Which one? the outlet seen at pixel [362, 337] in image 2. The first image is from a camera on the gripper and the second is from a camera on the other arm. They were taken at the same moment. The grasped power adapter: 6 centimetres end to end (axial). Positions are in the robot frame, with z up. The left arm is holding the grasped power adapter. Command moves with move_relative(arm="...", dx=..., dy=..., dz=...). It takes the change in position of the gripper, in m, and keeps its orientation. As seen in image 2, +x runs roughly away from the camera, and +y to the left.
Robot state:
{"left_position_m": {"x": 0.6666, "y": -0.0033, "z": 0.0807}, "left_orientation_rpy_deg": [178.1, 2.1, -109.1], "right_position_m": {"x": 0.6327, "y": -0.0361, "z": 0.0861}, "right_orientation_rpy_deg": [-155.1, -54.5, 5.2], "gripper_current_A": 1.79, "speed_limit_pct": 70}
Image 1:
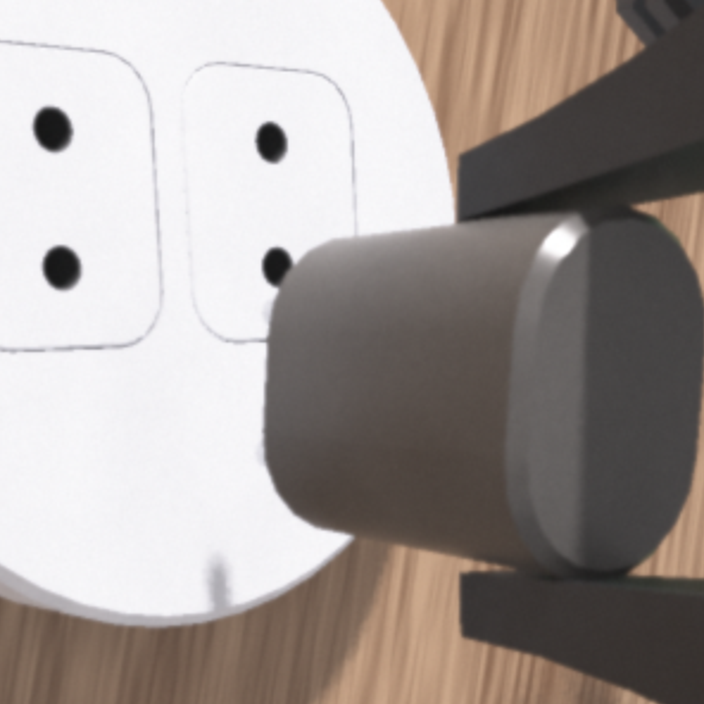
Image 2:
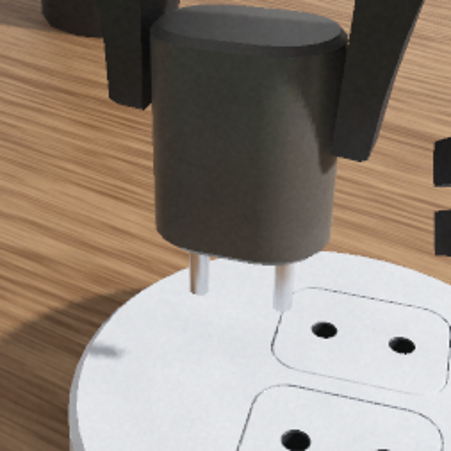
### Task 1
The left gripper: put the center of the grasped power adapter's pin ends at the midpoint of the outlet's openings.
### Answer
move_relative(arm="left", dx=0.0127, dy=-0.0314, dz=-0.0199)

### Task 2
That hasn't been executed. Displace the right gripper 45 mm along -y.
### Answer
move_relative(arm="right", dx=0.0000, dy=-0.0450, dz=0.0000)
